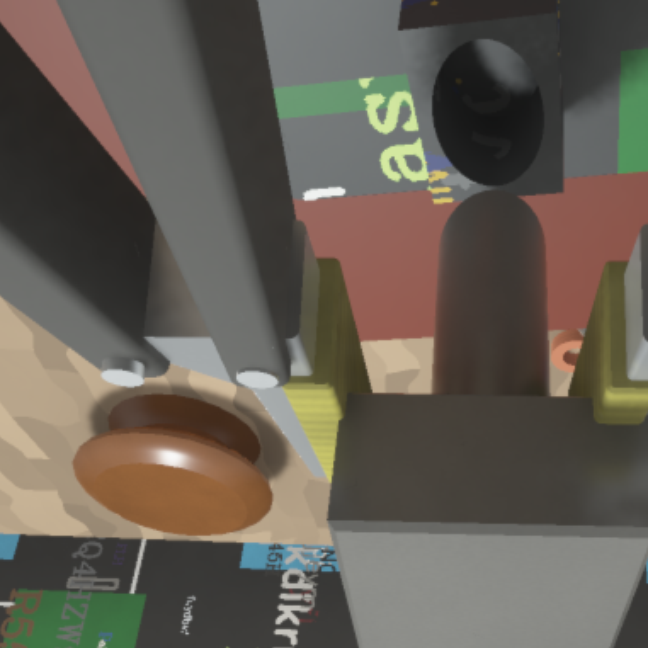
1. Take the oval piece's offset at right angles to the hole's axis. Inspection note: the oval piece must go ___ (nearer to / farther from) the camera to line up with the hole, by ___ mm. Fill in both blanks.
Nearer to, 13.1 mm

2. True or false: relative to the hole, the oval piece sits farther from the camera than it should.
True

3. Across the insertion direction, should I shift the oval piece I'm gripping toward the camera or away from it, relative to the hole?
I should shift it toward the camera.

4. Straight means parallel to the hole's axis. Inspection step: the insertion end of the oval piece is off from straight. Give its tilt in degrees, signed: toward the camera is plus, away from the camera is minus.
-4°

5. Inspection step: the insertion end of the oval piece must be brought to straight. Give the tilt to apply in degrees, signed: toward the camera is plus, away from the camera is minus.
4°

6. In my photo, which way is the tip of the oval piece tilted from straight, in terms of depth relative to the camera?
Away from the camera

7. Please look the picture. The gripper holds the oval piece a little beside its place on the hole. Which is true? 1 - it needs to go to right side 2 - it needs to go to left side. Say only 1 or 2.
2

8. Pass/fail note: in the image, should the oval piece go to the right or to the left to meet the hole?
To the left

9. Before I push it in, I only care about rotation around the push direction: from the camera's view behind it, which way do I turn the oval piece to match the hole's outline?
Counterclockwise
